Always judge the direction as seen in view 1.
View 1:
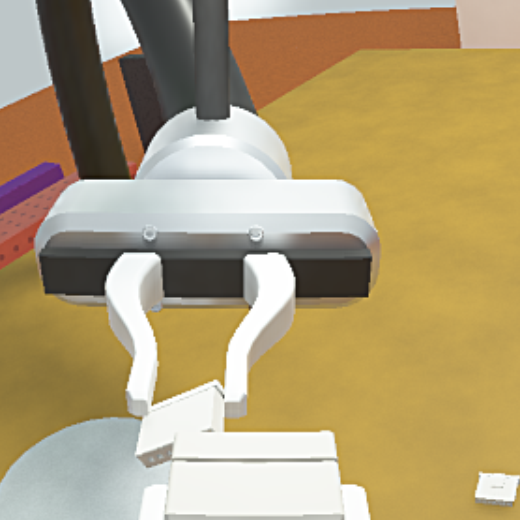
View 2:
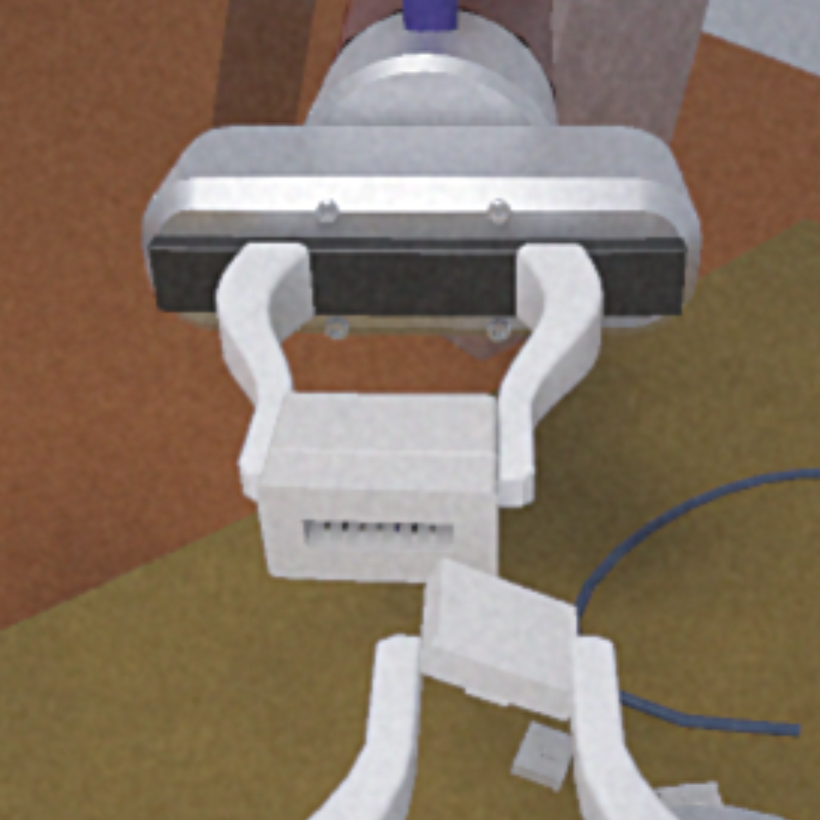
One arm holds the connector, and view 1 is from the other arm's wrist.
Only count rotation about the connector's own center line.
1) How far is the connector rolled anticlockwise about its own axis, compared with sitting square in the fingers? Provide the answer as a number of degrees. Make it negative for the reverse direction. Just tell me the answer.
29
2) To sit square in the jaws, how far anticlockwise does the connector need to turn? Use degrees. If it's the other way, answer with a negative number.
-29
